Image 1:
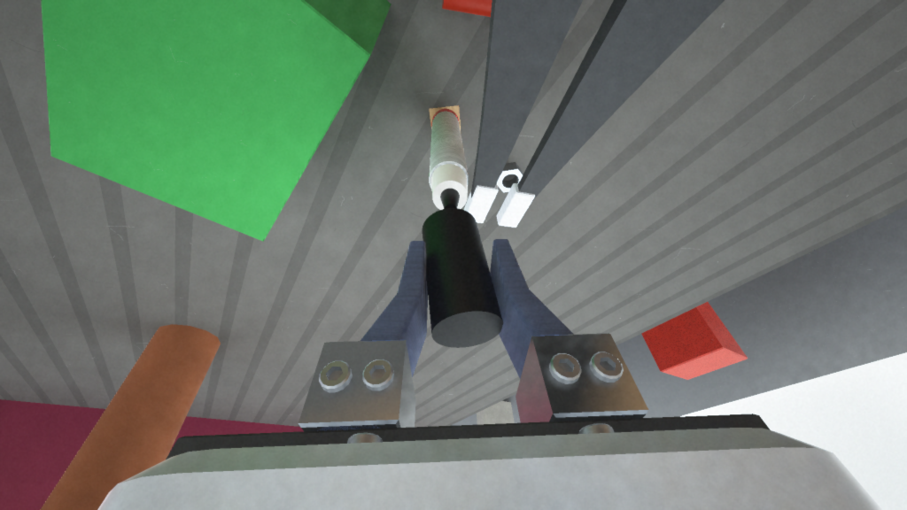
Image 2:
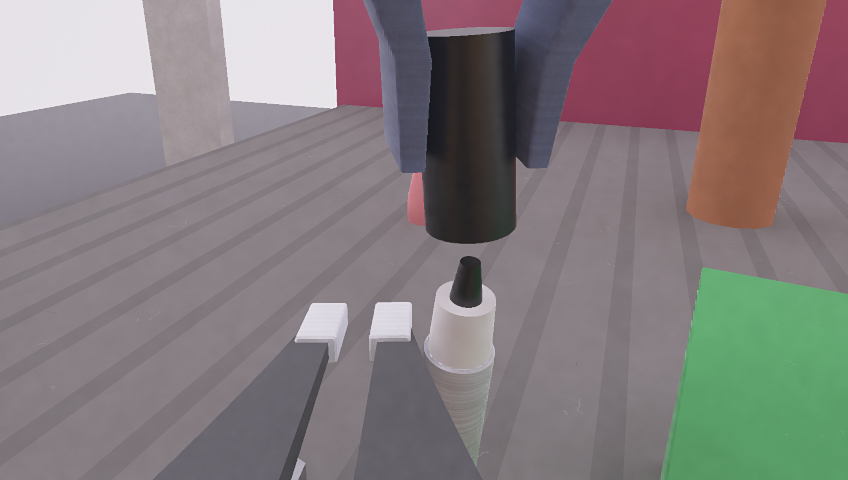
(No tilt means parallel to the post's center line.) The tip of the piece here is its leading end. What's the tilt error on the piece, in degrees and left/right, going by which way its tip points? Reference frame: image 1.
5° left
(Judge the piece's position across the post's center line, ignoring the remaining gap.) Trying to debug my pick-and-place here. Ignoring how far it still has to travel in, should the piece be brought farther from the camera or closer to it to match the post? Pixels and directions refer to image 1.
Closer
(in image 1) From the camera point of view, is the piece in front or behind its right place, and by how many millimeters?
Behind, 4.5 mm
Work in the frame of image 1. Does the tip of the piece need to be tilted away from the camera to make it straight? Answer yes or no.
yes
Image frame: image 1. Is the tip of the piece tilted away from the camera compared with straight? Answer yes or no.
no
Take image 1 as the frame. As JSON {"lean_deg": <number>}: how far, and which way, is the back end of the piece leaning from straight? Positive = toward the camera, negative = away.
{"lean_deg": -10}
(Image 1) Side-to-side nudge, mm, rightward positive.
0.8 mm
